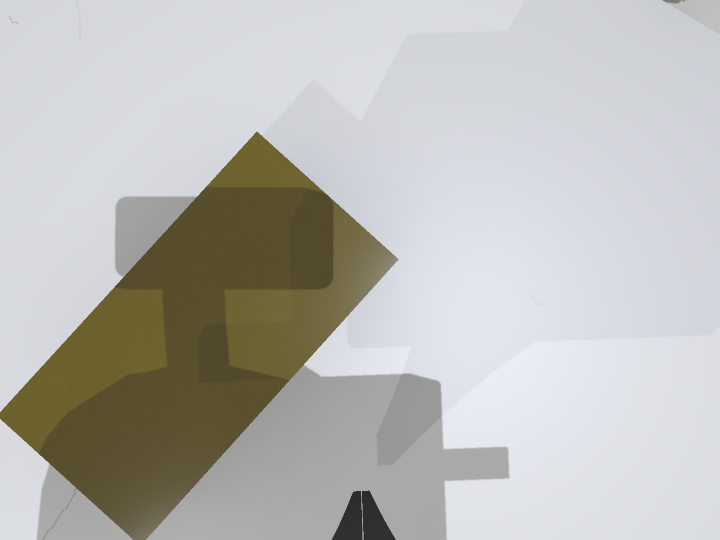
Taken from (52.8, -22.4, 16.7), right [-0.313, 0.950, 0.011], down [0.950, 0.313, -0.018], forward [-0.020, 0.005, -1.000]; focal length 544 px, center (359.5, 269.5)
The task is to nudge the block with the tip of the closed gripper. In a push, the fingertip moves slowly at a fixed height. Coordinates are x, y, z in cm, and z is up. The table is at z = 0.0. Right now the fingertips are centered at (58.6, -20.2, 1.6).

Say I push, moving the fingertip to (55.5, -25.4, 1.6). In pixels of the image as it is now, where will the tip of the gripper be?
(219, 337)

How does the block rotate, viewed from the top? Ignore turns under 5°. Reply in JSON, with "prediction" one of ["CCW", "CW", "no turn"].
{"prediction": "no turn"}

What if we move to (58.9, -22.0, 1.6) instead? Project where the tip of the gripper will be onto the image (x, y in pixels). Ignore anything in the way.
(298, 496)

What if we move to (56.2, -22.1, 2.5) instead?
(323, 406)
